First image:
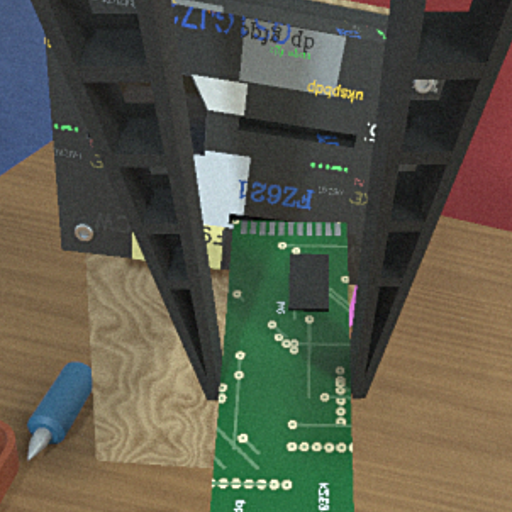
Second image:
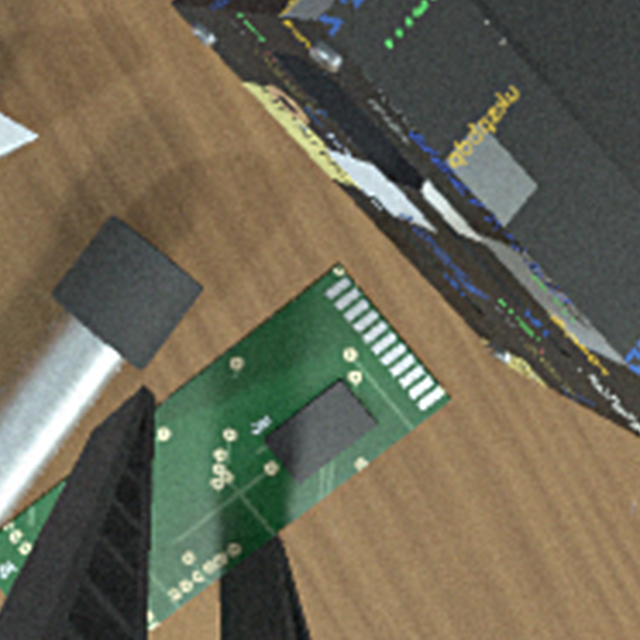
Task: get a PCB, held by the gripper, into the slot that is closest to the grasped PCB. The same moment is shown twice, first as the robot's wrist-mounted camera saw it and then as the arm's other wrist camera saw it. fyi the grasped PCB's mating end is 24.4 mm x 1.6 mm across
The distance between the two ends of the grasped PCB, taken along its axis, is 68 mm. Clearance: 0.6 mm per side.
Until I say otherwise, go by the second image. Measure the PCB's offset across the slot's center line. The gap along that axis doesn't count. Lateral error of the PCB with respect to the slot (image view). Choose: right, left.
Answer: Right

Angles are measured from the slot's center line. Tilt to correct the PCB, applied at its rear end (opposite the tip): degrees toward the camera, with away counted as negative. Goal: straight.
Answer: 17.9°

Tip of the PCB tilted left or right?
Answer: Right

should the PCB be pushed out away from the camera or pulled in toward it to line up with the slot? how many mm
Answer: pushed out away from the camera, 5.1 mm

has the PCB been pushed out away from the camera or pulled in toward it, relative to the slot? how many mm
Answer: pulled in toward the camera, 5.1 mm
